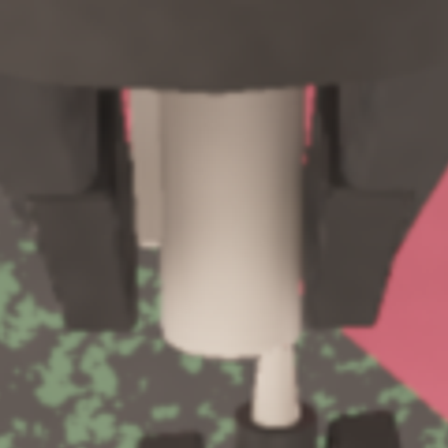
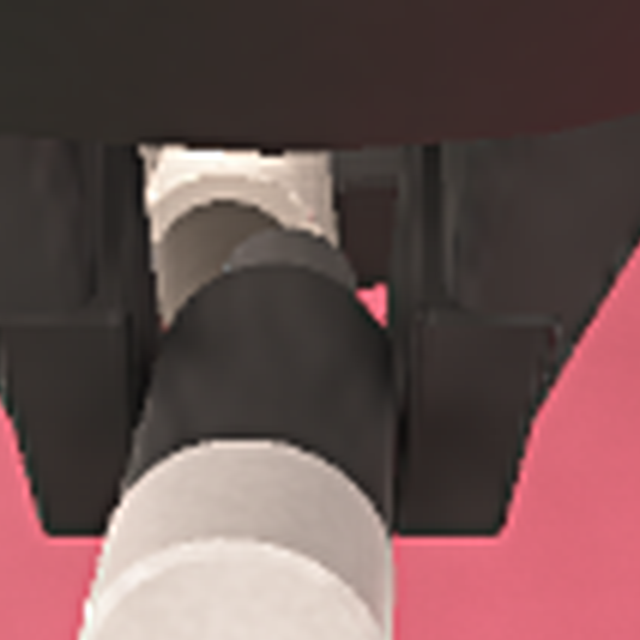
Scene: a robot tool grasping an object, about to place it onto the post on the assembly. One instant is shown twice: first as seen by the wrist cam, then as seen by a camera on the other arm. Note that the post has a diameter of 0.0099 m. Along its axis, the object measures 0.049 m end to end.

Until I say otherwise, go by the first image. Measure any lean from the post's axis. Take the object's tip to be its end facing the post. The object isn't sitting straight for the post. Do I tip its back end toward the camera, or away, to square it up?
Toward

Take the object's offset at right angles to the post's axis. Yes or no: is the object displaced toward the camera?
No
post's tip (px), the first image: (277, 343)
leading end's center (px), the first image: (231, 333)
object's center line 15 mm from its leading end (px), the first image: (230, 182)
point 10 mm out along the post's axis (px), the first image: (279, 246)
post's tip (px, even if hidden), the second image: (295, 252)
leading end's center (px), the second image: (228, 280)
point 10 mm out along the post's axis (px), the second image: (302, 199)
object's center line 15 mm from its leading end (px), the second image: (244, 211)
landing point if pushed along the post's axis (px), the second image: (227, 283)
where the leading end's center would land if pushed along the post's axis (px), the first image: (231, 337)
